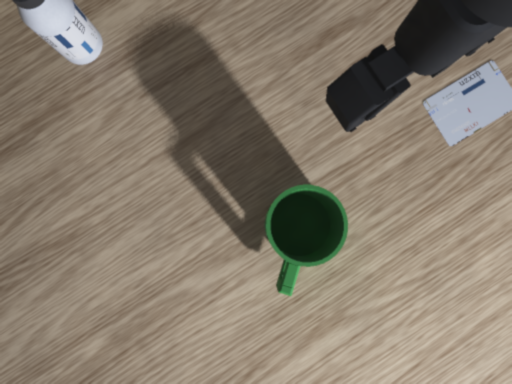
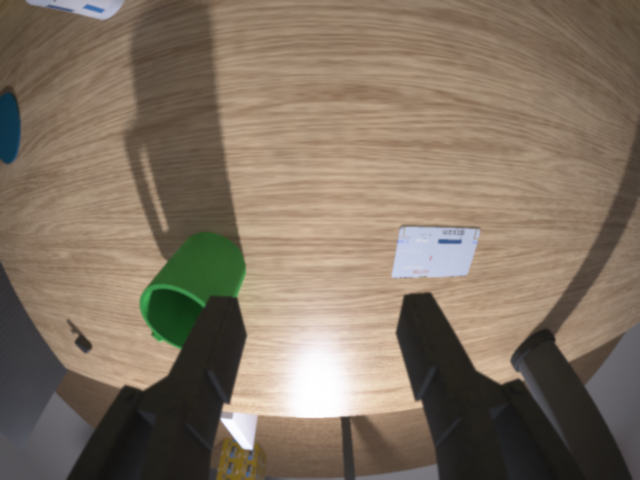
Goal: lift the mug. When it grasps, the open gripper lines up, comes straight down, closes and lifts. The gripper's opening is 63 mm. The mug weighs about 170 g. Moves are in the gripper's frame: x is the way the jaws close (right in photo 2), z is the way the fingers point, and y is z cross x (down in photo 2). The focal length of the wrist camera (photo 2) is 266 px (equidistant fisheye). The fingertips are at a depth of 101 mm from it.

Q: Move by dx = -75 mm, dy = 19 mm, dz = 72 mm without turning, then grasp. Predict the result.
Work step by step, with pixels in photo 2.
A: Open fingertips: (174, 262) and (255, 263)
Their height above the table: 56 mm
Way in: a finger hits the mug at (158, 284).
Answer: A finger hits the mug on the way in.

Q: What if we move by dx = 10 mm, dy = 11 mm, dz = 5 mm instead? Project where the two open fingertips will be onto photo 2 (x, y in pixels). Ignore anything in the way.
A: (272, 327) and (413, 322)

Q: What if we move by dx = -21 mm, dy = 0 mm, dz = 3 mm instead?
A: (200, 309) and (348, 311)
